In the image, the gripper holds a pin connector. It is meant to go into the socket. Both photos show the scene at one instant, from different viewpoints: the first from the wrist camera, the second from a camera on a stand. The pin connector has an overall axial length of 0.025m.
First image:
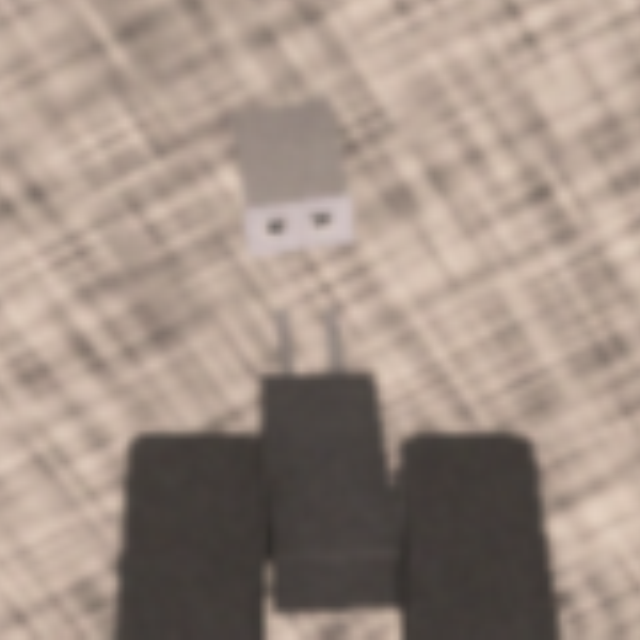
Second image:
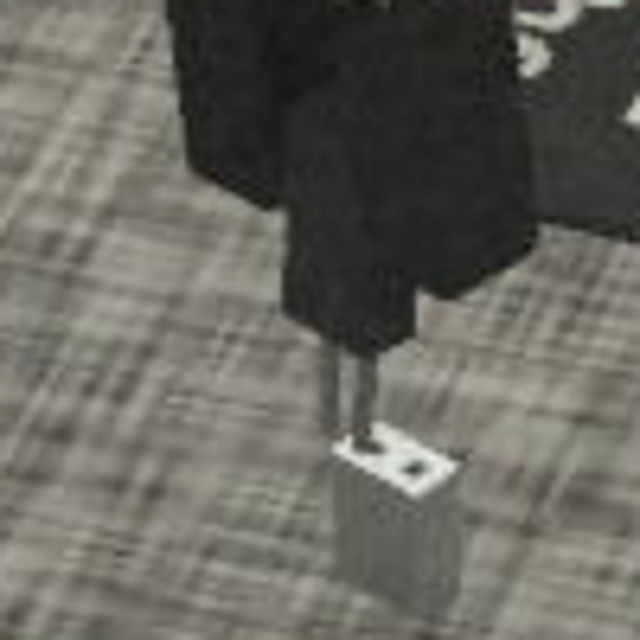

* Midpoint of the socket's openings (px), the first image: (299, 225)
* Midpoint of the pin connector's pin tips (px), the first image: (306, 314)
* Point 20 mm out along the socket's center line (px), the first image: (334, 445)
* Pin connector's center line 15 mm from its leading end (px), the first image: (323, 465)
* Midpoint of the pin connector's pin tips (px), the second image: (345, 440)
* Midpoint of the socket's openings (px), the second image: (394, 457)
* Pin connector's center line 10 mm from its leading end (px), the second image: (348, 310)
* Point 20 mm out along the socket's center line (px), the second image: (387, 215)
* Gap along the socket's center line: 4.0 mm
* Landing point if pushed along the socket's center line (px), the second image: (347, 487)
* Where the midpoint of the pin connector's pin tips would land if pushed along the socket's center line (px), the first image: (299, 274)
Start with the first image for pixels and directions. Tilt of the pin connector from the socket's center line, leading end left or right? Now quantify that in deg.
Right, 1.4°
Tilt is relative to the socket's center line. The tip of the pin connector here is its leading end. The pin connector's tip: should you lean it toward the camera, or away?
toward
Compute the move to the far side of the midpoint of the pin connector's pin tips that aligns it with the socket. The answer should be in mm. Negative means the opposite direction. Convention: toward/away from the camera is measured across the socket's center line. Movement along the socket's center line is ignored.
-4.5
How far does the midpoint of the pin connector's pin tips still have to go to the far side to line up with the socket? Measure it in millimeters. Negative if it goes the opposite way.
-4.5
